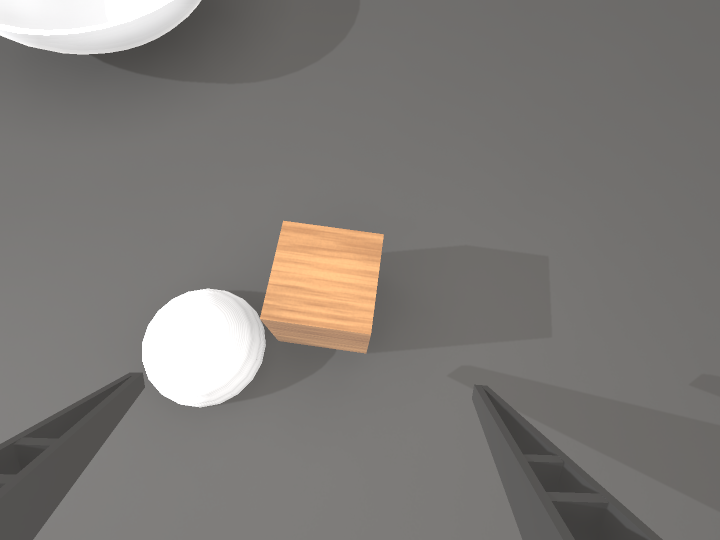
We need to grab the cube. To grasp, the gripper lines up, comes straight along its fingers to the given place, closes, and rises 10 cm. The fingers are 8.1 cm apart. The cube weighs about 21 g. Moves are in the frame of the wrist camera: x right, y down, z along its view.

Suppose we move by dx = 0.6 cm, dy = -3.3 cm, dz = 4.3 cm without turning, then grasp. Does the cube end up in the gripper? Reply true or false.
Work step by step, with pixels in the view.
Open fingertips: (228, 252) and (456, 261)
Their height above the table: 1.5 cm
Way in: clear.
The fingers overlap it by 2.4 cm from their tips.
Width at the pads: 3.3 cm
Once gripped, the pads press on it head-on.
Weight: about 21 g
Center of mass: (327, 291)
The pads can hold that.
Answer: true

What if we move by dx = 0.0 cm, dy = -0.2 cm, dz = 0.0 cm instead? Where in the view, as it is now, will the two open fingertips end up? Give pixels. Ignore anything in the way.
(145, 371) and (474, 383)

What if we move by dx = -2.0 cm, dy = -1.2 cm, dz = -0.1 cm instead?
(60, 333) and (394, 345)

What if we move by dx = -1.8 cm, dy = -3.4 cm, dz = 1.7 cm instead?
(112, 243) and (393, 255)
